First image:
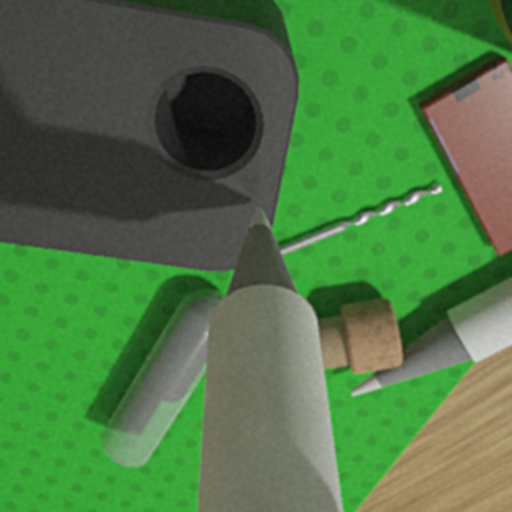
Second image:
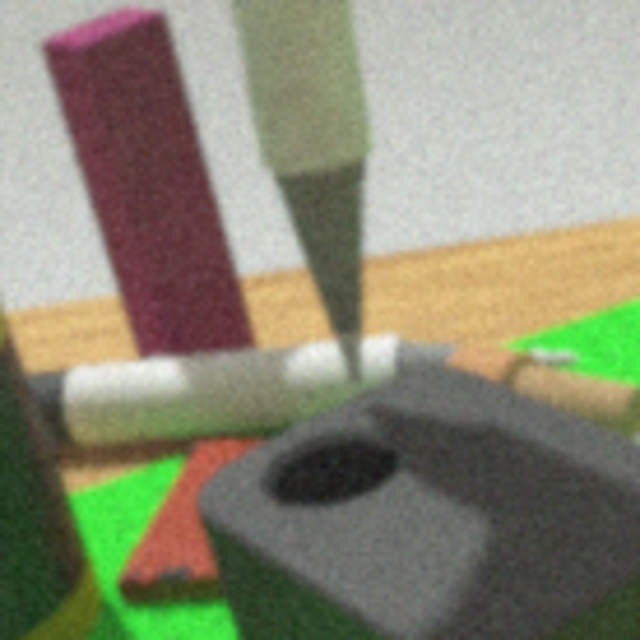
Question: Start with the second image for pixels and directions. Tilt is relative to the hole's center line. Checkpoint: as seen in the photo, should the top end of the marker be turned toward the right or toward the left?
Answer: left
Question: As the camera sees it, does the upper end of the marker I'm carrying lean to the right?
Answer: Yes
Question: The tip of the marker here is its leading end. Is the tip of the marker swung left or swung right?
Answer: It's swung left.
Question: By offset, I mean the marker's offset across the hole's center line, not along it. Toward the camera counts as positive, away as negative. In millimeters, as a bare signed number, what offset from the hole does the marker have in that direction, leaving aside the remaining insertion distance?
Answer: -18.7
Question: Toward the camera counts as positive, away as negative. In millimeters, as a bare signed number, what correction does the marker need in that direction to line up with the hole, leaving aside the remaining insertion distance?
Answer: 18.7
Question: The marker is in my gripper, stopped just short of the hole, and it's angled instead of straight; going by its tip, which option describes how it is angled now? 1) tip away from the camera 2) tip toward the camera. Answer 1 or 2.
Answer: 2
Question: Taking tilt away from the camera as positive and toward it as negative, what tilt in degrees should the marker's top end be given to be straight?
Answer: -3°
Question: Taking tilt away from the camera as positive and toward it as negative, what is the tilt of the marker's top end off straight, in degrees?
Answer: +3°
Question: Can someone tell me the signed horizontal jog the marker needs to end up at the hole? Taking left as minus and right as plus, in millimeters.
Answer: -7.0 mm
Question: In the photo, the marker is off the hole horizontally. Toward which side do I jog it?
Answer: The left side
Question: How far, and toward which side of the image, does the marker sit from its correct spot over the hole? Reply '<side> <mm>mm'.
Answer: right 7.0mm
